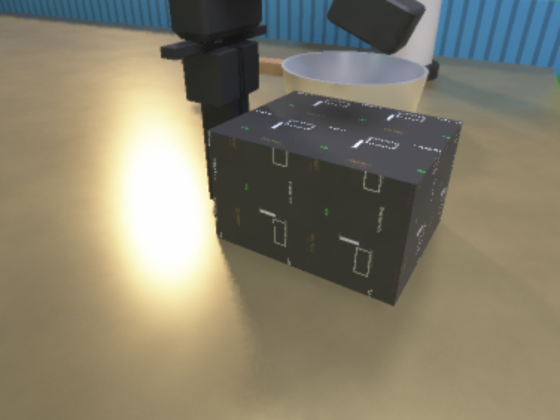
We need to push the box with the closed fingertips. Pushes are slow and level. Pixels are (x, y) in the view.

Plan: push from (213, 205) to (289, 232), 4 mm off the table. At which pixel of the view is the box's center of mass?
(336, 180)

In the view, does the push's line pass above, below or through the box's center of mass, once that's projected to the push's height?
Below it

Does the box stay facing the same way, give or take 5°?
No.
